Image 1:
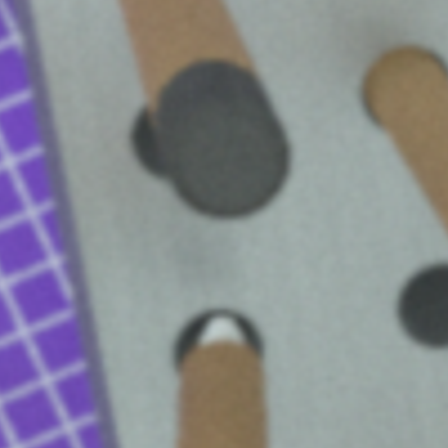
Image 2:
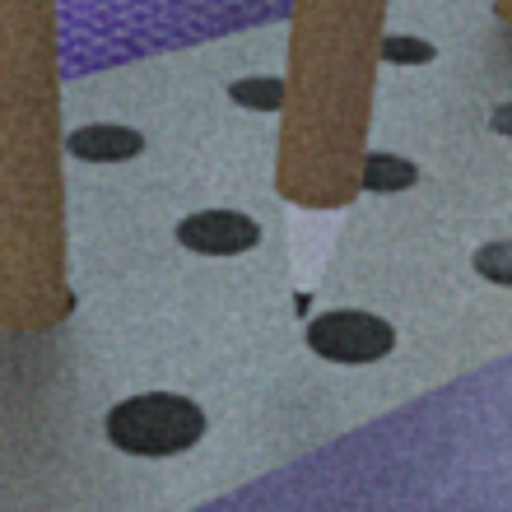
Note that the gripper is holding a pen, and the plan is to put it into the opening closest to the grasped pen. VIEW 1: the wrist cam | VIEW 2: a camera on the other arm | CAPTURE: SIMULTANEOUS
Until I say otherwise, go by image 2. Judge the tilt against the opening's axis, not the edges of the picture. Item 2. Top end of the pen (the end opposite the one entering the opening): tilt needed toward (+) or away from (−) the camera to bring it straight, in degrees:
-5°
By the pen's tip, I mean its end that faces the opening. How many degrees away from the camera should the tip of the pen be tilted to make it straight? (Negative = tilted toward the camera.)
-5°
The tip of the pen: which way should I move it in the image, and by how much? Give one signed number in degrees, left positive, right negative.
-3°
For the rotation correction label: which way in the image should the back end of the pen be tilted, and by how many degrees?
Left, 3°
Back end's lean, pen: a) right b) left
a
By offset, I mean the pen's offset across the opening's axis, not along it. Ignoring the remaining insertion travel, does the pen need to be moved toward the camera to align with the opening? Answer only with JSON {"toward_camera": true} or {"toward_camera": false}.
{"toward_camera": false}
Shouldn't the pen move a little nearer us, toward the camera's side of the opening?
No
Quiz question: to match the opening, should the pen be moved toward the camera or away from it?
Away from it
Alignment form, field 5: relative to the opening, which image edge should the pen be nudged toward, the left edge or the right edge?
Right edge
